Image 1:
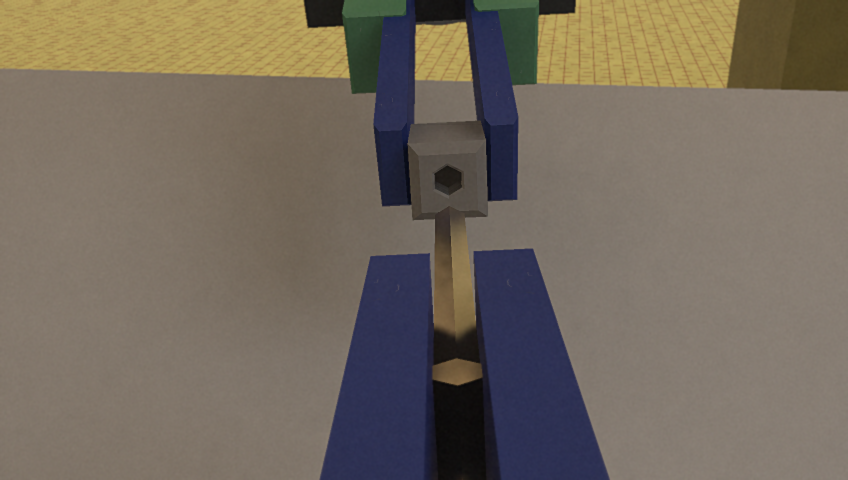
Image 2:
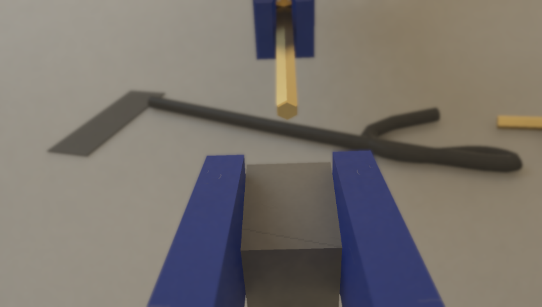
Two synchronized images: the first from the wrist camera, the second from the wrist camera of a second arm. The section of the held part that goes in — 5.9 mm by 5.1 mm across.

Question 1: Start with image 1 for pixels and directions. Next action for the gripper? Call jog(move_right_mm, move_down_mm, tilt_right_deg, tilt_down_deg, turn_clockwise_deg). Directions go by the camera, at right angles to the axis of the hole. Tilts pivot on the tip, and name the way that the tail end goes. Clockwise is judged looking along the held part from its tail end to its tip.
jog(0.0, 0.0, 0, 0, 0)
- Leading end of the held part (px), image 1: [450, 221]
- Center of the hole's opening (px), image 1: [448, 181]
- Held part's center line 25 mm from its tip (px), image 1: [452, 271]
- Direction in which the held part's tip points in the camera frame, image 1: [0.02, -0.32, 0.95]
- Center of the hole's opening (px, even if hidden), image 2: [289, 186]
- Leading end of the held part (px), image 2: [287, 111]
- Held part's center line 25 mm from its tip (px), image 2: [285, 62]
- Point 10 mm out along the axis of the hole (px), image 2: [288, 156]
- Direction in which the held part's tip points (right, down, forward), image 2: [-0.01, 0.61, -0.79]
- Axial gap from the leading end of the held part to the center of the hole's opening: 28.2 mm
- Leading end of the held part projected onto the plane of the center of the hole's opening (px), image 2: [289, 186]
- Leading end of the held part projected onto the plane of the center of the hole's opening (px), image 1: [448, 181]
